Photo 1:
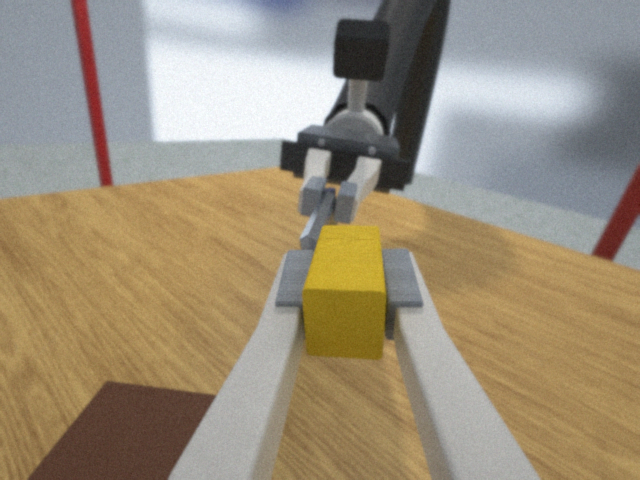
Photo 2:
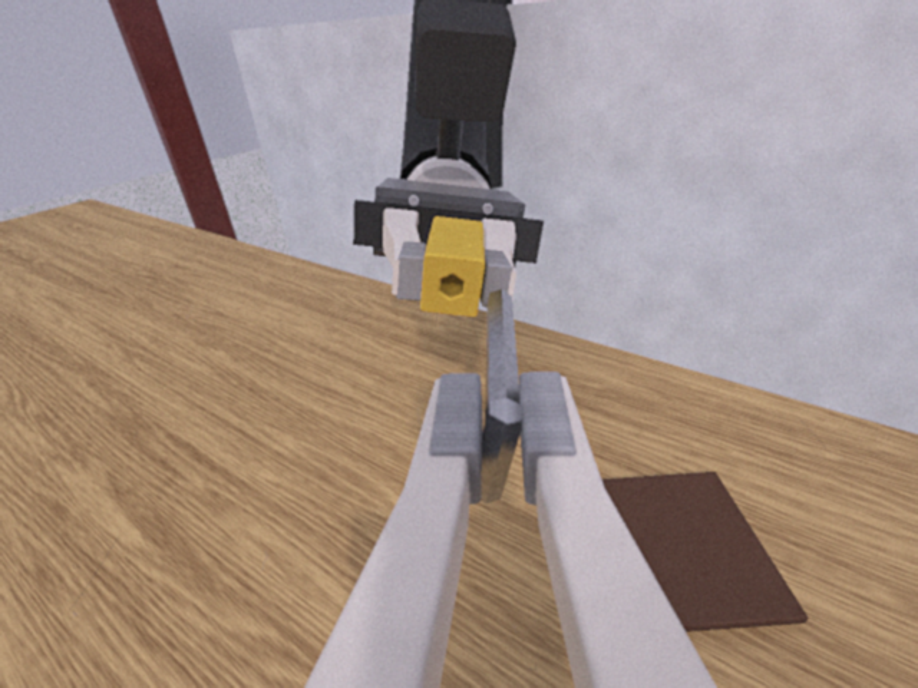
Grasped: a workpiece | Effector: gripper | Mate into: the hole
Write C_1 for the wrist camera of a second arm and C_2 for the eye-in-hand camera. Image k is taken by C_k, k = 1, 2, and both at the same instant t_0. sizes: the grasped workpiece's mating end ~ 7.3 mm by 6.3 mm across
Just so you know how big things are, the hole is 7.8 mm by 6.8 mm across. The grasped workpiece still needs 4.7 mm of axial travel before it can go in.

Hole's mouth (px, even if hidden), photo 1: [350, 252]
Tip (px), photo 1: [308, 244]
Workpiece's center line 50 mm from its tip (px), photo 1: [328, 197]
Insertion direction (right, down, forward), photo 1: [-0.13, 0.42, -0.90]
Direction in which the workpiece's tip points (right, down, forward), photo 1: [-0.15, 0.43, -0.89]
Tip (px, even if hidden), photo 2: [499, 299]
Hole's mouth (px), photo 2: [451, 287]
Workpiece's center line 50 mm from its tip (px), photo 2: [502, 418]
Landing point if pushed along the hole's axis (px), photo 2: [498, 292]
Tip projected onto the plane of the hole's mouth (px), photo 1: [306, 251]
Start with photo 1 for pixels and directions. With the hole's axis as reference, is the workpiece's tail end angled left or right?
Right
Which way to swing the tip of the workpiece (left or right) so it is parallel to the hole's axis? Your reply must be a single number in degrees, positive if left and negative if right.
-2
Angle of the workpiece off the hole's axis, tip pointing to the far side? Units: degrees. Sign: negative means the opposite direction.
0
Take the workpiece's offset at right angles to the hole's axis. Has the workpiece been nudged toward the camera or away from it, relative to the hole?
Away from it
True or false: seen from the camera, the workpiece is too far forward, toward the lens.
False
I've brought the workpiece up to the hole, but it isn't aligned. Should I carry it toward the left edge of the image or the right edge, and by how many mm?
The right edge, 13 mm
